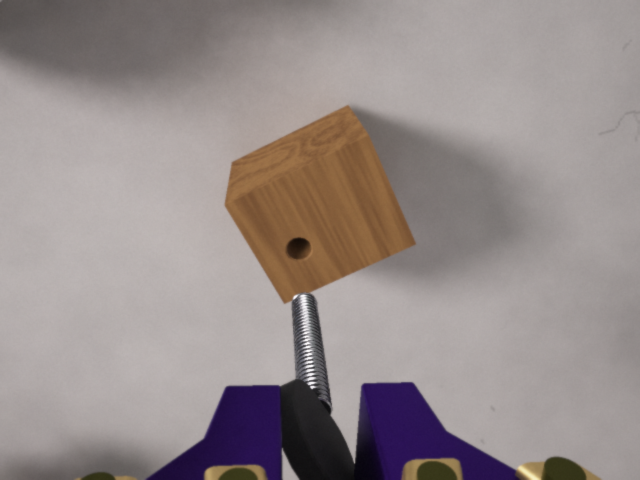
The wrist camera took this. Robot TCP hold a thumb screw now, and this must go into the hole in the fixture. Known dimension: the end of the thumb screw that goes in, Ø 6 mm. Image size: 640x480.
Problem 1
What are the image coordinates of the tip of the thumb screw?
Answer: [304, 302]

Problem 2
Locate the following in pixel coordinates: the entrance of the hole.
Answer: [299, 249]

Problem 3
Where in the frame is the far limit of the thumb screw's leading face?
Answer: [305, 313]

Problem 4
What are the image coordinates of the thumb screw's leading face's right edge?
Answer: [317, 301]

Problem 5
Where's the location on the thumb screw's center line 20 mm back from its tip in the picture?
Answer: [309, 358]

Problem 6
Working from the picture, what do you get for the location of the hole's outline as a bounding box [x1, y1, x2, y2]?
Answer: [286, 238, 311, 260]

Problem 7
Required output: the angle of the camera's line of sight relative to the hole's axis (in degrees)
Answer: 27

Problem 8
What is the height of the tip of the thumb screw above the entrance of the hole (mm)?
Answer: 18.6

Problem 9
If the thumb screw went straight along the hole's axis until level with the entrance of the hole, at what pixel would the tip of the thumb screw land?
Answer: [299, 263]

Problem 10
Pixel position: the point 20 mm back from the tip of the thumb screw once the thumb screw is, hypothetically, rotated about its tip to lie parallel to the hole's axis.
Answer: [311, 359]

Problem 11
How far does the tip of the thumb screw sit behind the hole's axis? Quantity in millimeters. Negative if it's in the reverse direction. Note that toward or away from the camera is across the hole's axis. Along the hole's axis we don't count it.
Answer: +4.0

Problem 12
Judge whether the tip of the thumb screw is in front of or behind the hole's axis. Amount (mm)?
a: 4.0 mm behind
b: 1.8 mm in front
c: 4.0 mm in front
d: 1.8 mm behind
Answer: a

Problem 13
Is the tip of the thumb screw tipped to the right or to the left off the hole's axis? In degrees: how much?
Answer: 1° right
